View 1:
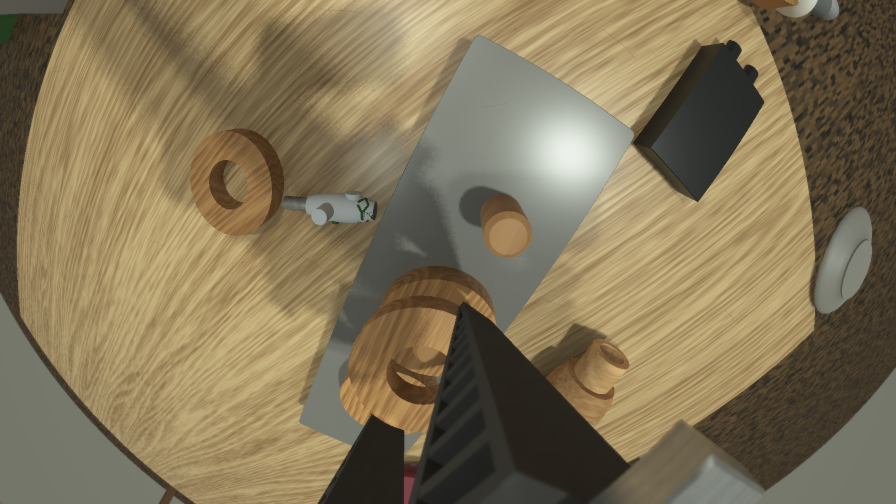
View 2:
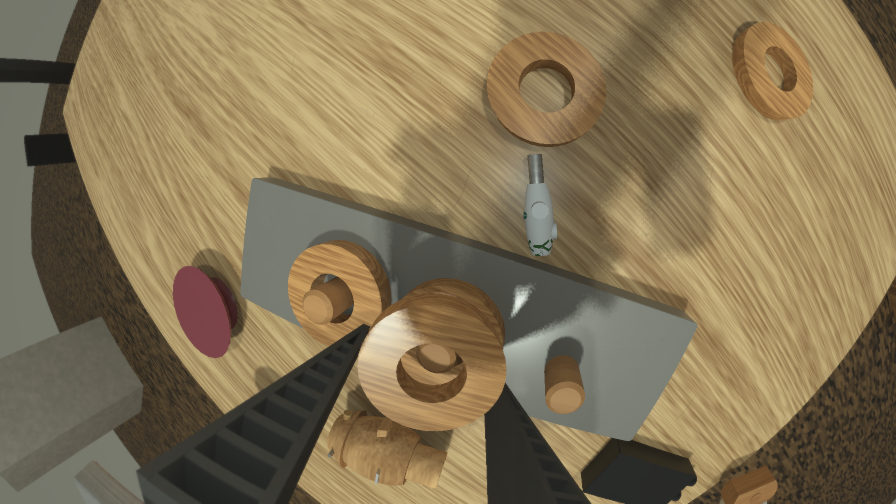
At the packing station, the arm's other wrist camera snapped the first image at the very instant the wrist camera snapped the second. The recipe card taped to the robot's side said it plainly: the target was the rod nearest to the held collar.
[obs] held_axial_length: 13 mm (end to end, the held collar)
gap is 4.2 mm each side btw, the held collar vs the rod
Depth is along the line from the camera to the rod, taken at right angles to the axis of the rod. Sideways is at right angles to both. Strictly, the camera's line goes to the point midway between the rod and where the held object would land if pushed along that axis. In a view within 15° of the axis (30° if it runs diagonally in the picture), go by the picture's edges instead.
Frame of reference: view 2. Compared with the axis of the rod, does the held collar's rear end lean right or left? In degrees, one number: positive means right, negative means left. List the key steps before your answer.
Leading end at (432, 358)
10 mm back along its center line: (431, 370)
If it were straight, that would be at (425, 370)
The difference has a component of 5.3 px right
At about 2.71 px/mm, that's 5.3 / 2.71 = 2.0 mm
Its rear end leans asin(2.0 / 10) = 12° that way, so its leading end points left
Answer: 12
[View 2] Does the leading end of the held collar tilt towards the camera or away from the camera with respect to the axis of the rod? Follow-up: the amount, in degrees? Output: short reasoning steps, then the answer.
Leading end at (432, 358)
10 mm back along its center line: (431, 370)
If it were straight, that would be at (425, 370)
The difference has a component of 2.2 px towards the camera
At about 2.19 px/mm, that's 2.2 / 2.19 = 1.0 mm
Its rear end leans asin(1.0 / 10) = 6° that way, so its leading end points away from the camera
Answer: away, 6°
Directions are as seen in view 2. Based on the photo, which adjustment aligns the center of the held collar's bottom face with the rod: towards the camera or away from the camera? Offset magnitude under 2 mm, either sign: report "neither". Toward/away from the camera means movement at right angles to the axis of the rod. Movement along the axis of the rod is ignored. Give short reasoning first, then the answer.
View 2: leading end at (432, 358), rod at (434, 358)
View 1: leading end at (423, 359), rod at (433, 353)
Let g be the gap along the axis, d the offset away from view 2's camera, and s the offset to the right in view 2
s ≈ -0.6 mm
In view 2 it looks 0.2 mm out along the axis: 0.54 g + 0.84 d = 0.2
In view 1 it looks -3.4 mm across the axis (right is positive): 0.86 d + 0.51 s = -3.4
Solving: g = 6.0 mm, d = -3.6 mm
Answer: away
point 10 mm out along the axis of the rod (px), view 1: (431, 370)
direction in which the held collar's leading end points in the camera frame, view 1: [0.00, -0.19, 0.98]
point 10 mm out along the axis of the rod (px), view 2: (427, 370)
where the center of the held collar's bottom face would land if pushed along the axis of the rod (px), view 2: (436, 351)
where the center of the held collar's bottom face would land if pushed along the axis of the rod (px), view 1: (425, 350)
